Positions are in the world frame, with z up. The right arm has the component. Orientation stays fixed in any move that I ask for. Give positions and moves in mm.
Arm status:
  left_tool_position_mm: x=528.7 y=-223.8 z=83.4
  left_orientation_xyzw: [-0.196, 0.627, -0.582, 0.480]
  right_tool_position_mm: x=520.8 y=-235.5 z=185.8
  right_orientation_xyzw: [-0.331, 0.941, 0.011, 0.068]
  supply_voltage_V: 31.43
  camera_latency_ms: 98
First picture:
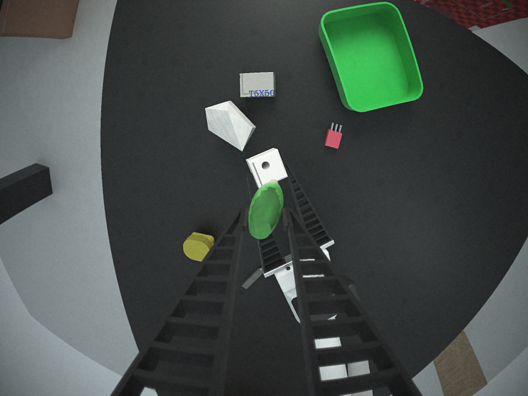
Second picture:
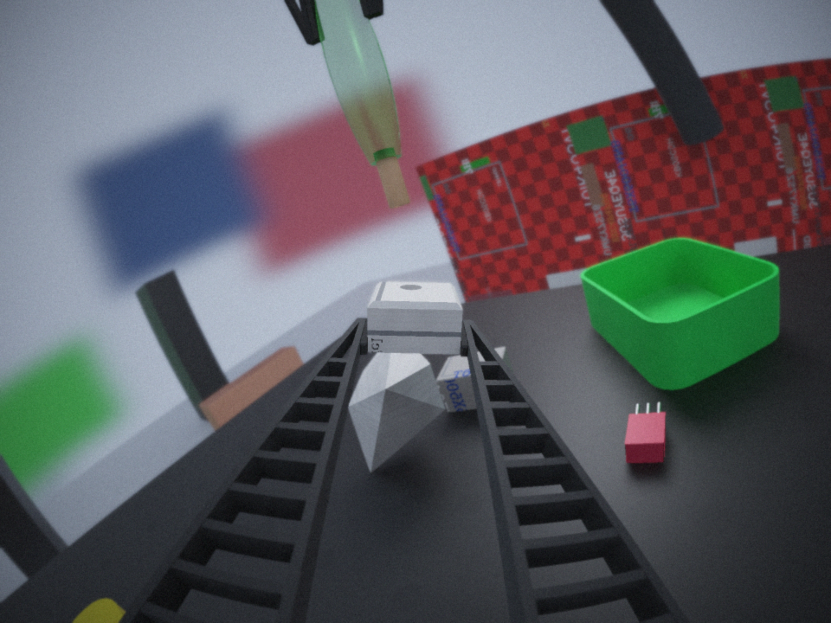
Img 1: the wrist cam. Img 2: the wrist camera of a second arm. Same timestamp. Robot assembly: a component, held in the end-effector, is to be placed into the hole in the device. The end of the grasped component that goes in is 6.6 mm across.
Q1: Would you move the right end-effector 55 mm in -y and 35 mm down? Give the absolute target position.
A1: x=520.8 y=-290.5 z=150.8
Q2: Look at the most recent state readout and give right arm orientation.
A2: [-0.331, 0.941, 0.011, 0.068]
